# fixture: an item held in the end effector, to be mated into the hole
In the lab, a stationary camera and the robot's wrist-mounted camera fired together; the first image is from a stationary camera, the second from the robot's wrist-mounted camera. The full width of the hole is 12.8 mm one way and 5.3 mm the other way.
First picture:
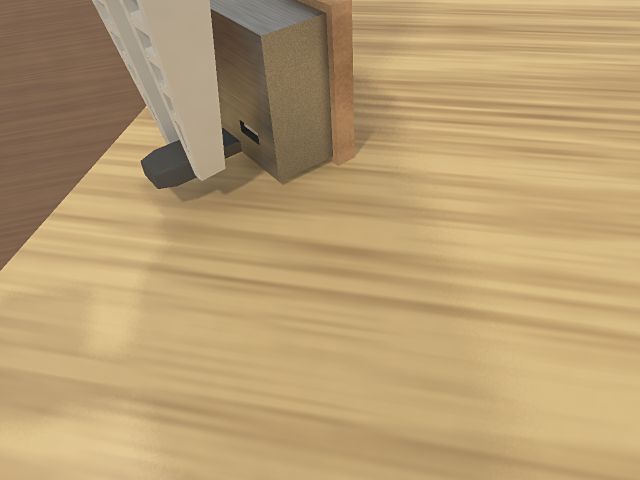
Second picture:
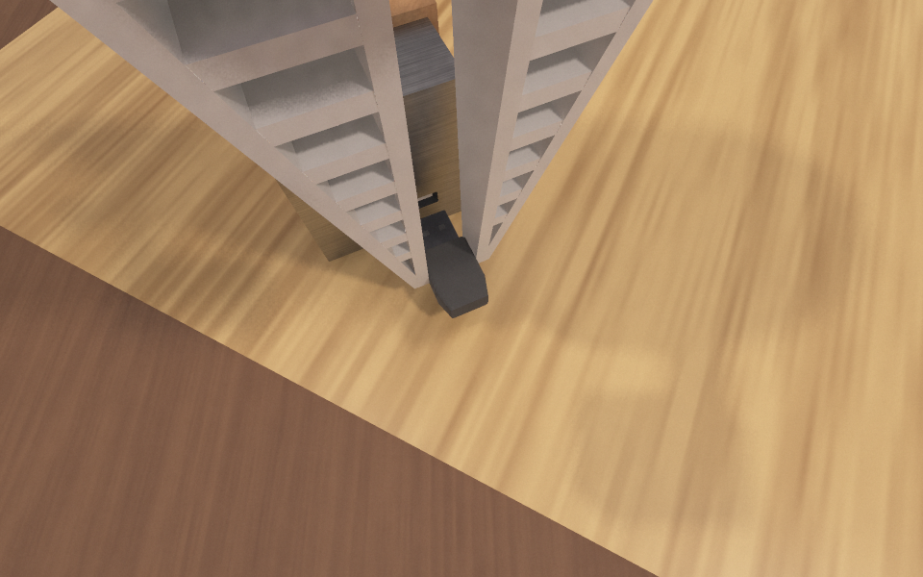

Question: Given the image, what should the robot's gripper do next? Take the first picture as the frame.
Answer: It's lined up and straight, so slide it straight in.
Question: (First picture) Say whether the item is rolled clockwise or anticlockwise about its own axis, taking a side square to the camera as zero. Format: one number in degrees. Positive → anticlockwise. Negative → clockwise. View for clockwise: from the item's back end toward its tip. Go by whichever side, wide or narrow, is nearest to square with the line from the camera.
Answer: -34
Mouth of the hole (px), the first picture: x=249, y=132
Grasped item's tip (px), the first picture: x=232, y=139
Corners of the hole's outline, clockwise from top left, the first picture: x=239, y=119, x=257, y=133, x=259, y=145, x=241, y=131
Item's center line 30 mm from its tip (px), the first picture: x=155, y=172
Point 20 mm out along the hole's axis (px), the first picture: x=200, y=153
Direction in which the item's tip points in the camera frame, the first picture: [0.80, -0.43, 0.41]
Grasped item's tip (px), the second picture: x=427, y=220
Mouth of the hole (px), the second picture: x=419, y=203
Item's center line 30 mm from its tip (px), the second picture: x=466, y=300
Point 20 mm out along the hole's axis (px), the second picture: x=443, y=253
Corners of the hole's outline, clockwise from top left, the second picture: x=399, y=205, x=437, y=191, x=438, y=201, x=401, y=215
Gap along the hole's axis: 7.0 mm
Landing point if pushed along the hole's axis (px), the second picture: x=419, y=203
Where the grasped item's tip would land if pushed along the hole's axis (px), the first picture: x=249, y=132
